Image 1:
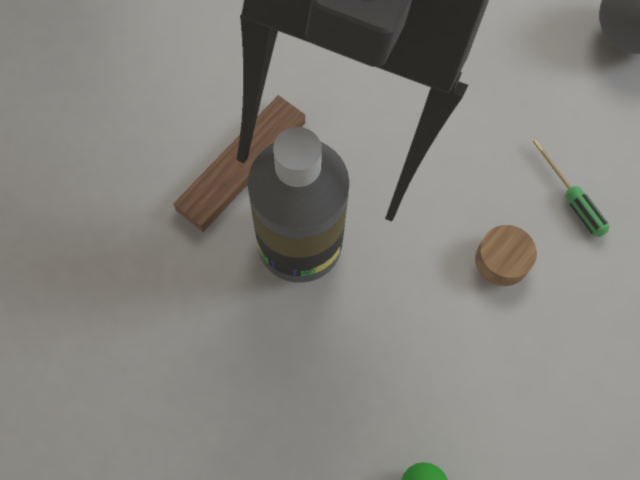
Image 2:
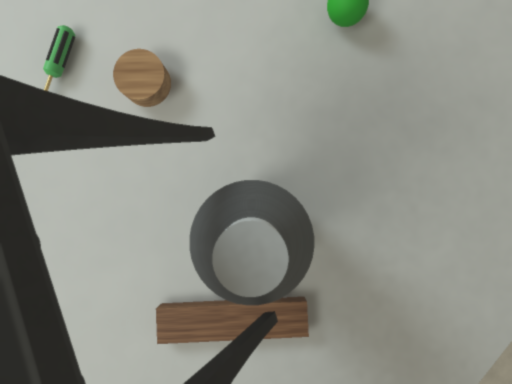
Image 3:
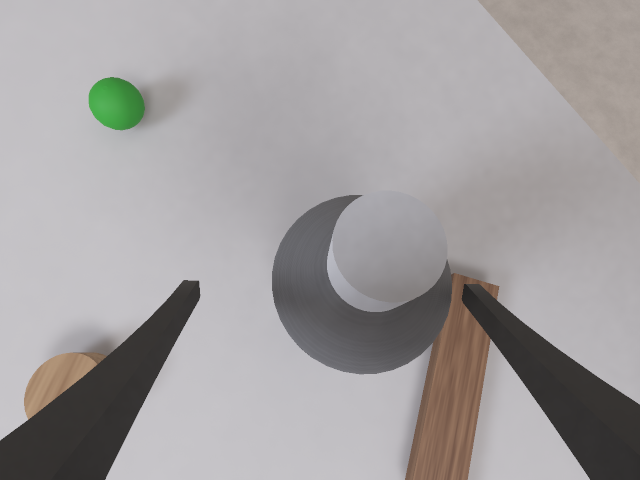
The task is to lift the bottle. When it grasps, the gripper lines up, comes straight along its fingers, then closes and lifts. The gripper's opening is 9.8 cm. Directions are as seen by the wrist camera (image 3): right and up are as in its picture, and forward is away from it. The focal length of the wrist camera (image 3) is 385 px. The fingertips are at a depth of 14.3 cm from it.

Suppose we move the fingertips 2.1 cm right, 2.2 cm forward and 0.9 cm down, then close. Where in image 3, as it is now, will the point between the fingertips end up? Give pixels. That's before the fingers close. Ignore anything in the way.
(380, 304)

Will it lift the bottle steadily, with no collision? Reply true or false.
true
